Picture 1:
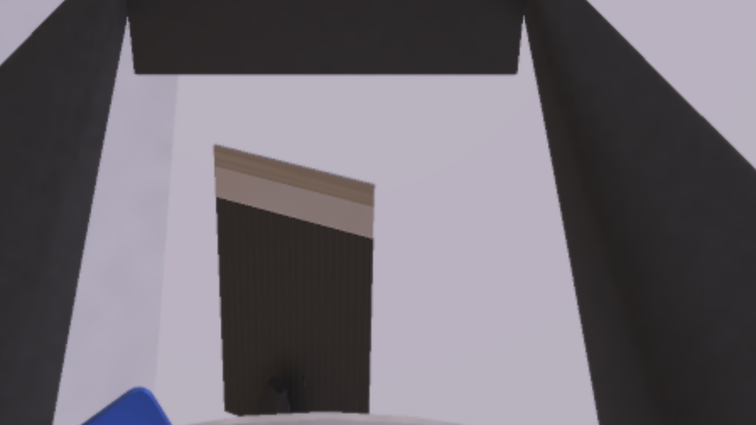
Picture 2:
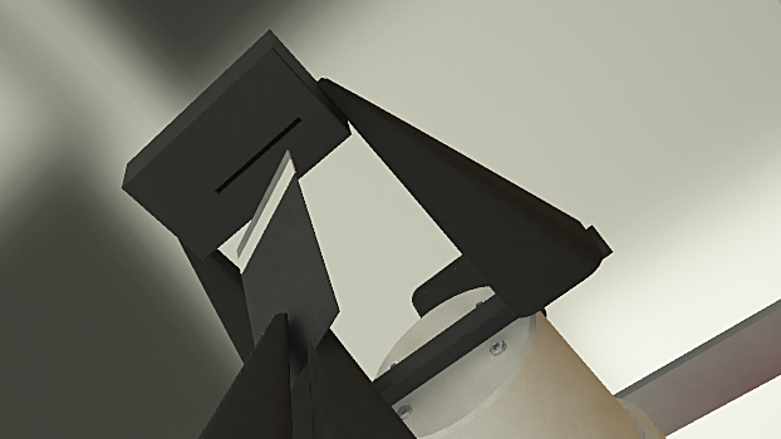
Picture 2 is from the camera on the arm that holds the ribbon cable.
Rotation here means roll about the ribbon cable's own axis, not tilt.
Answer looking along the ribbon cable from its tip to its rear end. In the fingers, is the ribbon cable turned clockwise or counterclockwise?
Counterclockwise

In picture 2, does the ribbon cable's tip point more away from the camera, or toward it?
Away

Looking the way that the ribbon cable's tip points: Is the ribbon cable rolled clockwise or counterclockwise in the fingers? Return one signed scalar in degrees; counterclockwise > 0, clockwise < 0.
-28.6
